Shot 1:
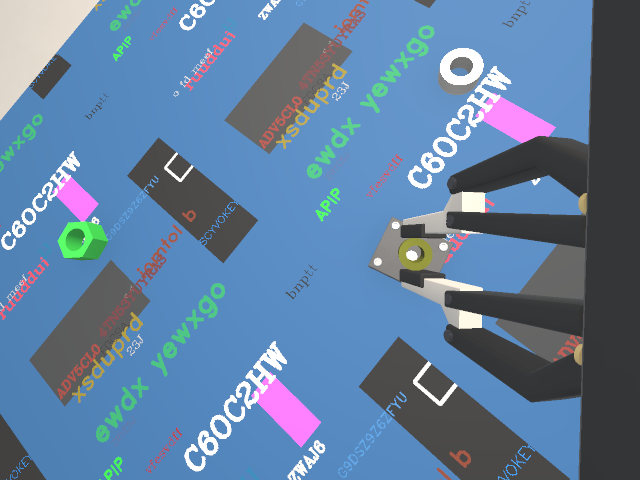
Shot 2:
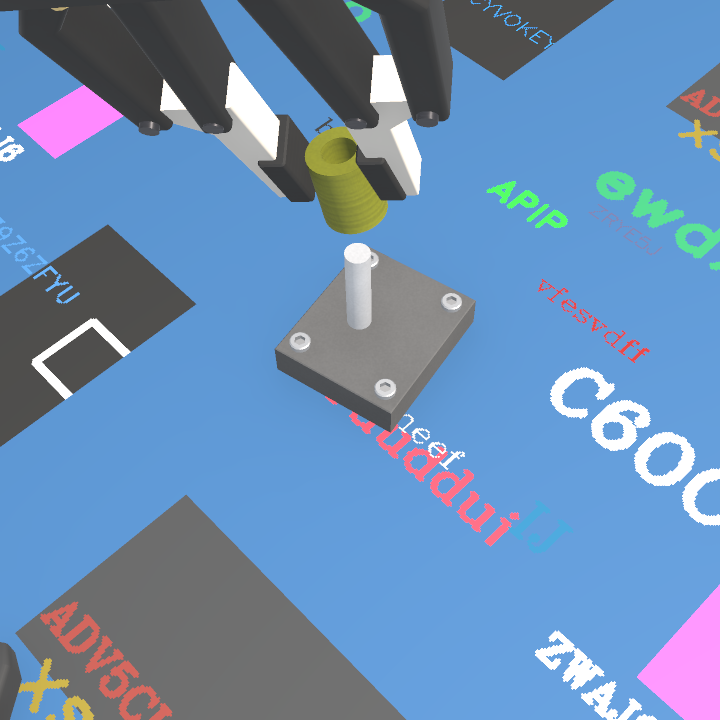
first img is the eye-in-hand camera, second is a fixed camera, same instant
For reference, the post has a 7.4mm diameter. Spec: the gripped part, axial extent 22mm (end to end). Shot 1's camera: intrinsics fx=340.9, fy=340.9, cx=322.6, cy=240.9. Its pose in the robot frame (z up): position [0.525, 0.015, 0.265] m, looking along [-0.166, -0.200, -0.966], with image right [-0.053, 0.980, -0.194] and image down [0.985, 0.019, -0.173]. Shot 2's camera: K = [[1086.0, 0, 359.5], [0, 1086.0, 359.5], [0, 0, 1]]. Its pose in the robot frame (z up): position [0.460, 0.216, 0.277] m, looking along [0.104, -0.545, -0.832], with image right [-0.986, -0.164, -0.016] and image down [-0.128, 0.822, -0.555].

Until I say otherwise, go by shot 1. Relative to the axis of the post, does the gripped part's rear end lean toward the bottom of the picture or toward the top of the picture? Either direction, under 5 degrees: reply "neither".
down

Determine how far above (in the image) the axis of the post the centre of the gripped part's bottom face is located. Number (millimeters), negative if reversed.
0

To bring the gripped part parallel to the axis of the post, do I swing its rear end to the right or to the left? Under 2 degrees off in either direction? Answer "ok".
ok
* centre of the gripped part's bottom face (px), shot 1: (413, 252)
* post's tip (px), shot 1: (411, 256)
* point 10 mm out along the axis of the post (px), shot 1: (412, 254)
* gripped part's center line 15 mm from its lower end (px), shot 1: (414, 253)
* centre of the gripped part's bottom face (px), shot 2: (356, 210)
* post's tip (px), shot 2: (357, 253)
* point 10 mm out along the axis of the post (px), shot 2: (356, 229)
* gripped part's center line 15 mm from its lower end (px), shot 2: (344, 170)
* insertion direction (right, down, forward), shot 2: [0.02, 0.55, 0.83]
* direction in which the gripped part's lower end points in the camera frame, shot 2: [0.20, 0.57, 0.80]
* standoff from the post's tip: 18 mm
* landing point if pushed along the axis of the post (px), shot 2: (357, 253)
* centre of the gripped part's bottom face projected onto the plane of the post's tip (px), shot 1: (411, 256)
